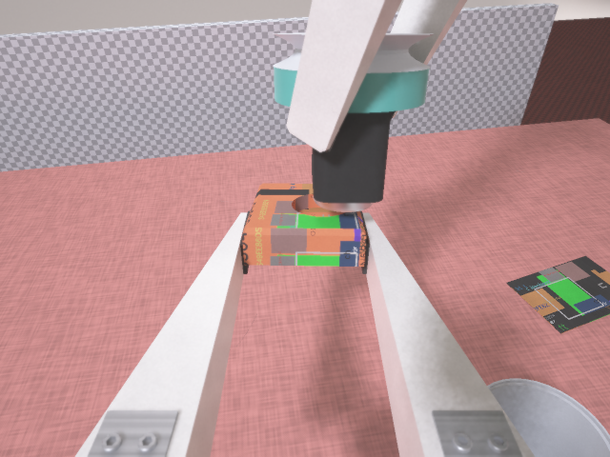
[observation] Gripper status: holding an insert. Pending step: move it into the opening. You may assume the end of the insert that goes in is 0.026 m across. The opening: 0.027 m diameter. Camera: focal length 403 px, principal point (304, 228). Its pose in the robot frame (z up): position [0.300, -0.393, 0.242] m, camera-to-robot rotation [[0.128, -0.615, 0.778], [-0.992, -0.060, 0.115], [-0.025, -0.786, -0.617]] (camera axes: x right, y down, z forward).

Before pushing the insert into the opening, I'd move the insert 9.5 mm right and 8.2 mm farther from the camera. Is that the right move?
Not yet. That move goes the wrong way. Shift the insert 9.5 mm left and 8.2 mm farther from the camera. Then push it straight in.
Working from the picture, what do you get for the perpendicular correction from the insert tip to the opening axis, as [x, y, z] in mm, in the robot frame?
[7.5, 10.0, -1.6]
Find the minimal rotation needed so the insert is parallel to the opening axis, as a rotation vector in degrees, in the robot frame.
[0, 0, 0]
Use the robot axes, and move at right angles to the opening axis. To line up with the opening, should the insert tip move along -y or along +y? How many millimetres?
+y, 10.0 mm
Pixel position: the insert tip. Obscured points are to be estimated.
(343, 200)
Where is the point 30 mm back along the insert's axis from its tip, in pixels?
(347, 128)
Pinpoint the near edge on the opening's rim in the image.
(320, 216)
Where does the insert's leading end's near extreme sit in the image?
(344, 212)
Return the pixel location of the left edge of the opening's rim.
(291, 203)
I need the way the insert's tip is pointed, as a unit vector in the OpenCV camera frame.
[0.00, 0.90, 0.45]
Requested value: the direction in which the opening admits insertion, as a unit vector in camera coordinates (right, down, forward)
[0.00, 0.90, 0.44]
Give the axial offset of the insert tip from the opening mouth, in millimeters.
5.5 mm
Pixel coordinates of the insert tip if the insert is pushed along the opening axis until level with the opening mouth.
(343, 212)
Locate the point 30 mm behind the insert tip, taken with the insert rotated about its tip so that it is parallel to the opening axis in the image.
(347, 128)
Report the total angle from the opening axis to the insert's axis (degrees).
0 deg
